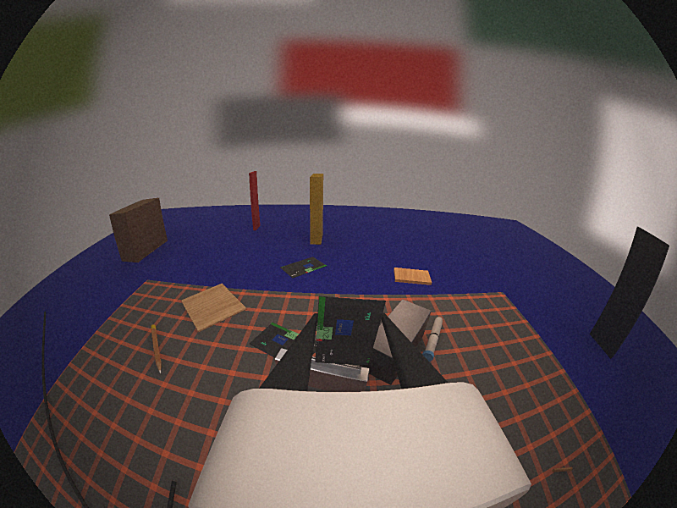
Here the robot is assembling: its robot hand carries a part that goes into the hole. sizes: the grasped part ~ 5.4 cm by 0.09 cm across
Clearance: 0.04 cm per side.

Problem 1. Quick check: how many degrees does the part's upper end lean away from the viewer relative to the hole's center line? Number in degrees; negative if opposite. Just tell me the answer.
-1
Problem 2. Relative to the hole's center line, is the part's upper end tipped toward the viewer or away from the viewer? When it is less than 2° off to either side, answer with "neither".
neither
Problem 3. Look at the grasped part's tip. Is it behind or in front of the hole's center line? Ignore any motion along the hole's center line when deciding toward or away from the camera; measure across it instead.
In front
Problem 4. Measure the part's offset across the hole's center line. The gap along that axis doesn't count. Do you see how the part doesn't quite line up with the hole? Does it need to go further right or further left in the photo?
It needs to go further left.
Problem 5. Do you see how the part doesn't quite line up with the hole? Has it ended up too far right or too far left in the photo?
It's ended up too far right.
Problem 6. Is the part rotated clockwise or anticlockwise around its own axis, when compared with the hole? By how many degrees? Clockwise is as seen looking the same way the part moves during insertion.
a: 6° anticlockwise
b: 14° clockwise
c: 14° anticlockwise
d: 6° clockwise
c
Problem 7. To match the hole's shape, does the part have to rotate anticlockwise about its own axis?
No
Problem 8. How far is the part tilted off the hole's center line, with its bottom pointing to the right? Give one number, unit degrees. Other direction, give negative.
-4
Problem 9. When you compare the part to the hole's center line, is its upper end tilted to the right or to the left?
Right
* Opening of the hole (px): (334, 363)
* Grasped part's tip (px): (341, 363)
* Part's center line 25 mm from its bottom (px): (344, 348)
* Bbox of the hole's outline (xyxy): [309, 356, 359, 368]
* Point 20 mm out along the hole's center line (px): (334, 350)
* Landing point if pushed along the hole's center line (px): (341, 365)
